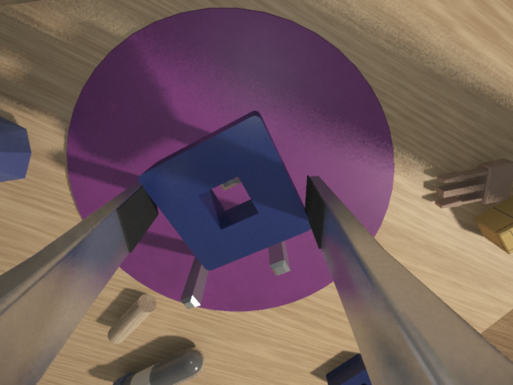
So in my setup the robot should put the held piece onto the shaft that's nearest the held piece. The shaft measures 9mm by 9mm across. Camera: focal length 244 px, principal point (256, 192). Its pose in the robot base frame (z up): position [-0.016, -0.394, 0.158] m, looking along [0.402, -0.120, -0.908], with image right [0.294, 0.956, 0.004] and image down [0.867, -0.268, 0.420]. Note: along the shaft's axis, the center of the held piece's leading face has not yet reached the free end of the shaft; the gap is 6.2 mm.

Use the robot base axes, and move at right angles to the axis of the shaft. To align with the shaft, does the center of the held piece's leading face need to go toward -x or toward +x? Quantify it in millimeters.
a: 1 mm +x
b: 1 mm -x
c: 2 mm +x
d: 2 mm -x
d
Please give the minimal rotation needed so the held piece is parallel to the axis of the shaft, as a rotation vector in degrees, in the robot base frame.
[0, 0, 0]
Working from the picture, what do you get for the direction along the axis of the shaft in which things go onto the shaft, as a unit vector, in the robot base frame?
[0.00, 0.00, -1.00]
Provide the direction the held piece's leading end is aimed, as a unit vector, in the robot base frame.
[0.00, 0.00, -1.00]
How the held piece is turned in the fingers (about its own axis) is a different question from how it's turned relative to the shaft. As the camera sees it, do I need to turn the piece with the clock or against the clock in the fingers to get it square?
with
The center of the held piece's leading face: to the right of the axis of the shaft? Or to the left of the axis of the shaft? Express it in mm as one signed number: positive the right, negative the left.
3
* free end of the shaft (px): (227, 180)
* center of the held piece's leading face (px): (232, 187)
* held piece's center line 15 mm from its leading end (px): (229, 203)
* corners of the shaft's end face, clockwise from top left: (219, 178), (229, 174), (234, 183), (225, 187)
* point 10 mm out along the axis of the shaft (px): (224, 189)
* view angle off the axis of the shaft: 23°
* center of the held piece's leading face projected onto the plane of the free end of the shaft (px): (233, 182)
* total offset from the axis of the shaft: 3 mm
